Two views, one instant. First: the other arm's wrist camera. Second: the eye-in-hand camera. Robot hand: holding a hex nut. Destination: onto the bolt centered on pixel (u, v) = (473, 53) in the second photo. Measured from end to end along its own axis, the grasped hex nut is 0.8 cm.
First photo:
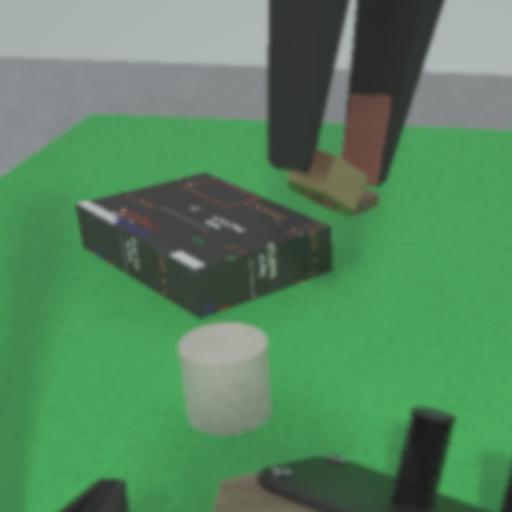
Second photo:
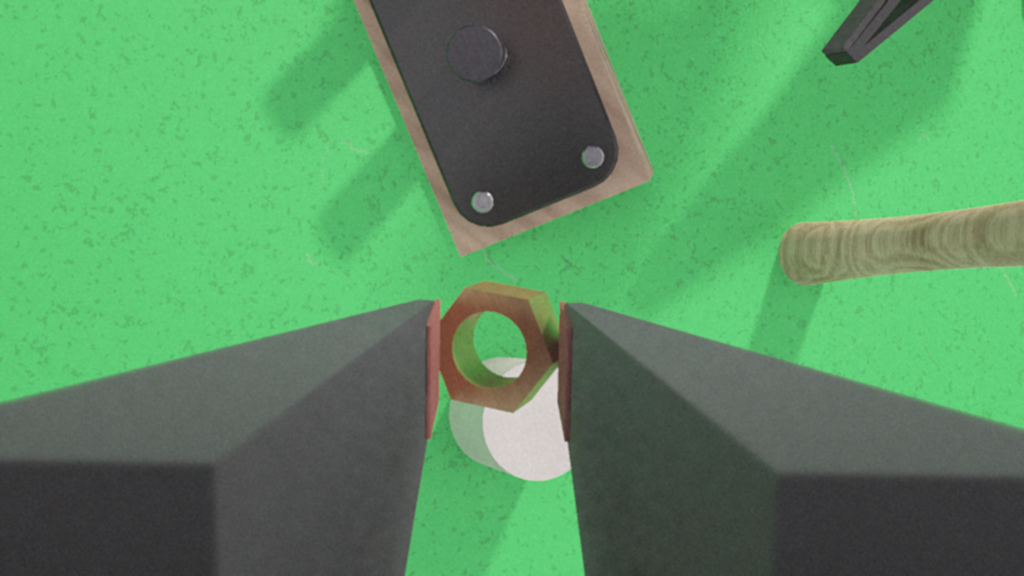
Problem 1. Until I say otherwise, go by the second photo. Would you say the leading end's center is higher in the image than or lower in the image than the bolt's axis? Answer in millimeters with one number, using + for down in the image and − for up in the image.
43
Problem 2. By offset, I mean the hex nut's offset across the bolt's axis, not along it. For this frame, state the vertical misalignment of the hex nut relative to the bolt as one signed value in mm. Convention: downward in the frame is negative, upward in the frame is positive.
-43 mm
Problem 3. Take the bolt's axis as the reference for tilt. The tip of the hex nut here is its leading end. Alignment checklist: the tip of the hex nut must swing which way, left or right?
left
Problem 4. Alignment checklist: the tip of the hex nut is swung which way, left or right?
right
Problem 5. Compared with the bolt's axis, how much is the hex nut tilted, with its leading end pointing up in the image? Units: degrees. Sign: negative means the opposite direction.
-1
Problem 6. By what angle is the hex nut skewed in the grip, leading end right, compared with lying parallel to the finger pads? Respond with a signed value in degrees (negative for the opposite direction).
19
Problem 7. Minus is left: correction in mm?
-8 mm
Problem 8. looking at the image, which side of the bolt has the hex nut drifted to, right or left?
right
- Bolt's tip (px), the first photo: [434, 412]
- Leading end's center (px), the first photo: [319, 199]
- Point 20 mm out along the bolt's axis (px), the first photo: [457, 316]
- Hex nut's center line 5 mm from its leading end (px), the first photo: [328, 179]
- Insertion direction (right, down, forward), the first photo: [-0.22, 0.96, 0.15]
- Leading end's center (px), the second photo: [508, 340]
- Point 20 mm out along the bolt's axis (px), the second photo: [462, 46]
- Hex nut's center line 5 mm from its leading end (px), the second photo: [497, 346]
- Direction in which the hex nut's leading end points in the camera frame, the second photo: [0.32, -0.12, 0.94]
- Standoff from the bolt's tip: 37 mm
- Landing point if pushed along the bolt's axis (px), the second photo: [521, 300]
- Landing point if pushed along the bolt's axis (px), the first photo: [285, 358]
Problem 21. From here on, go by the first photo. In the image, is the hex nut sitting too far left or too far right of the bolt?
Left
